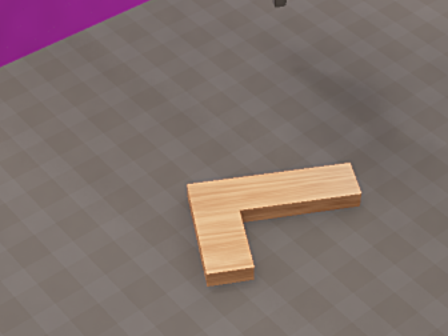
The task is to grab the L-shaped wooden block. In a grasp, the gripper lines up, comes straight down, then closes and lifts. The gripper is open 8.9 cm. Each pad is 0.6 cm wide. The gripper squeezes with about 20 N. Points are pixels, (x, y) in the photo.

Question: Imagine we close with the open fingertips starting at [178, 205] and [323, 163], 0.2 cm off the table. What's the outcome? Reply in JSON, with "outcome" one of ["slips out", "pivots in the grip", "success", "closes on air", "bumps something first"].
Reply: {"outcome": "slips out"}
